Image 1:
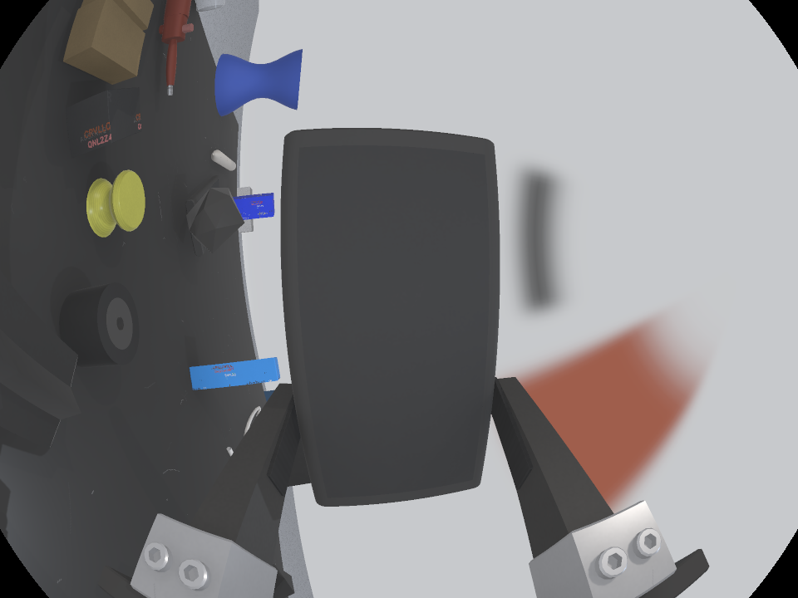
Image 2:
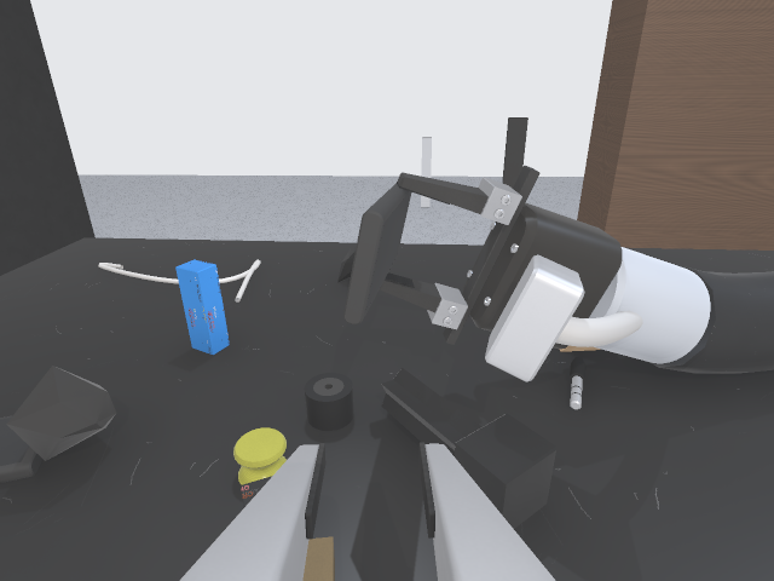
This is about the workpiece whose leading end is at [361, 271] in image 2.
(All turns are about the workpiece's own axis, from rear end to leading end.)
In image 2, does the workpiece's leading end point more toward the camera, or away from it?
toward
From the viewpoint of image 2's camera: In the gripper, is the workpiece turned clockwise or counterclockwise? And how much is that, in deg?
9° counterclockwise
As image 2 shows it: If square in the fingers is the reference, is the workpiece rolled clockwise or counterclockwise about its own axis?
counterclockwise
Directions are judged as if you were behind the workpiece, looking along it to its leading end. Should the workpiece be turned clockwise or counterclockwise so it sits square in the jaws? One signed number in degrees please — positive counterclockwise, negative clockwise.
9
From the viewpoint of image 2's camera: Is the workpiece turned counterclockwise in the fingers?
yes
